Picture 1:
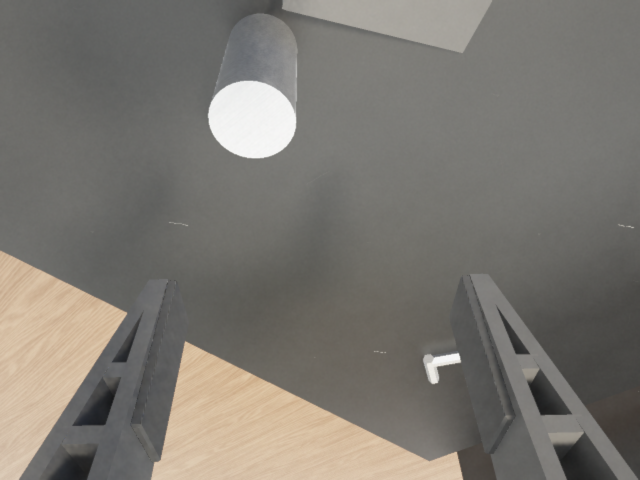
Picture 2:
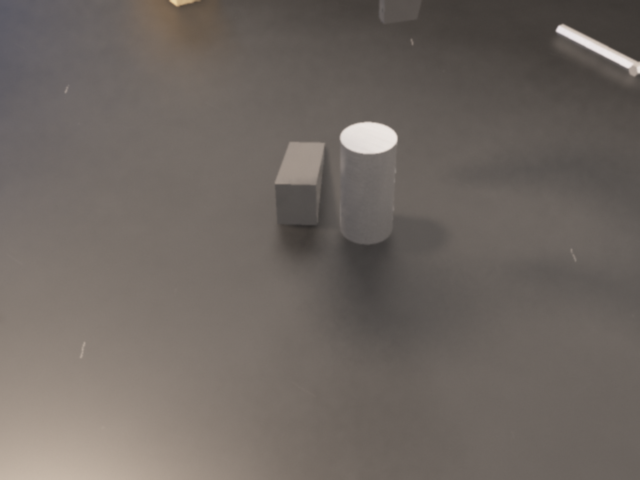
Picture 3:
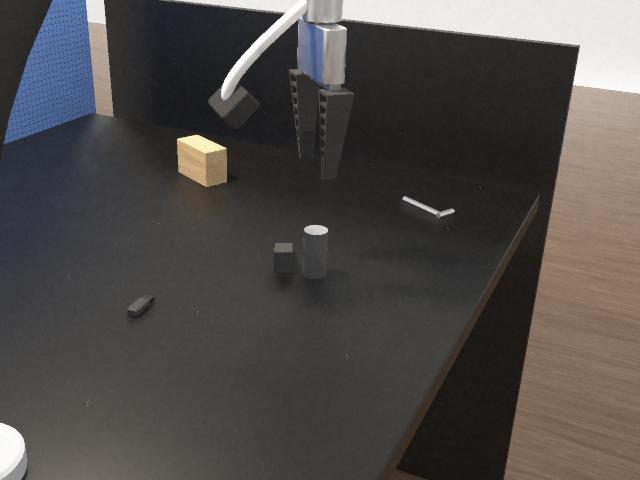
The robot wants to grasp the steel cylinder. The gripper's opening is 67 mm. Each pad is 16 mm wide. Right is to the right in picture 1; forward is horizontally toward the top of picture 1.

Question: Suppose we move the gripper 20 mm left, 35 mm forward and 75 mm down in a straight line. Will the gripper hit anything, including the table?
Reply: No.
